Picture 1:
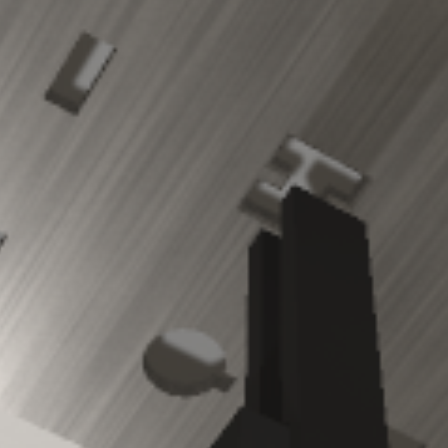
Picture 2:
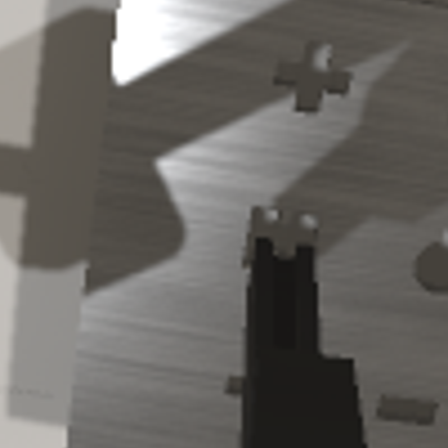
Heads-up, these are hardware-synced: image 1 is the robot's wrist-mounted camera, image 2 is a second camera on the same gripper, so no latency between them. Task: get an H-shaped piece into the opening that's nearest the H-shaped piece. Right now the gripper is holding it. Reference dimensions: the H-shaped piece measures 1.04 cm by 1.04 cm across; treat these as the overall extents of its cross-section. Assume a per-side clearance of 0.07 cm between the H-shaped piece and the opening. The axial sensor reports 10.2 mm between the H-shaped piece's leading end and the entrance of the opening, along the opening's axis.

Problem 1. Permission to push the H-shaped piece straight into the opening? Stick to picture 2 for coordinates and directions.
Yes. It's lined up and straight, so slide it straight in.

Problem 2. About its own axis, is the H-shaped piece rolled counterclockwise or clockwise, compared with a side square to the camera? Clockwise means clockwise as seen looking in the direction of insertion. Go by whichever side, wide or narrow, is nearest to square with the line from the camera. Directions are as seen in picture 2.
clockwise
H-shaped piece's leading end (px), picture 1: (307, 234)
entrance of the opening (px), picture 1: (305, 194)
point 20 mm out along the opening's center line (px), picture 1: (309, 277)
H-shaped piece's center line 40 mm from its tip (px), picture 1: (314, 438)
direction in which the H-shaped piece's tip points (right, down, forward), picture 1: [-0.02, -0.52, 0.85]
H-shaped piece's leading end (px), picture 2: (280, 267)
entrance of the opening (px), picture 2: (281, 242)
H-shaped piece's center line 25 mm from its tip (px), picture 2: (281, 337)
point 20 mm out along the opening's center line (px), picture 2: (280, 293)
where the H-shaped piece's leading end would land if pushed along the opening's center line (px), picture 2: (280, 242)
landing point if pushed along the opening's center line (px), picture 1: (305, 194)
